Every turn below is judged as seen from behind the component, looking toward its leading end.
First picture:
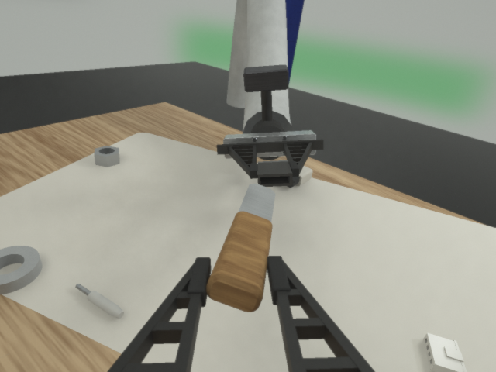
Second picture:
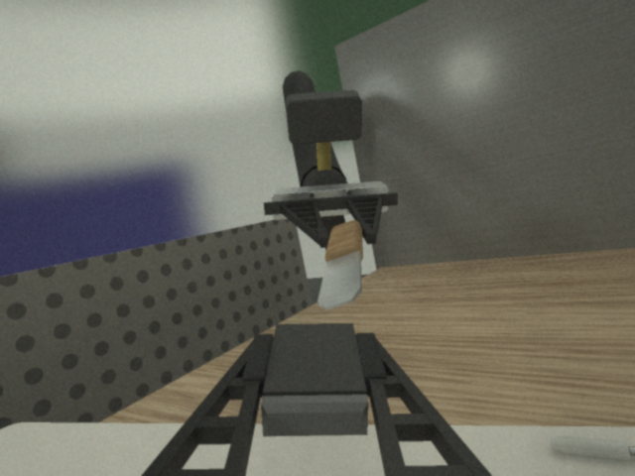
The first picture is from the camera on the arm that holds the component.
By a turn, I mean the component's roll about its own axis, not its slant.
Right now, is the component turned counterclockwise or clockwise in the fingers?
clockwise

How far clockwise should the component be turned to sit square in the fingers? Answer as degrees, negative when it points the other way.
-18
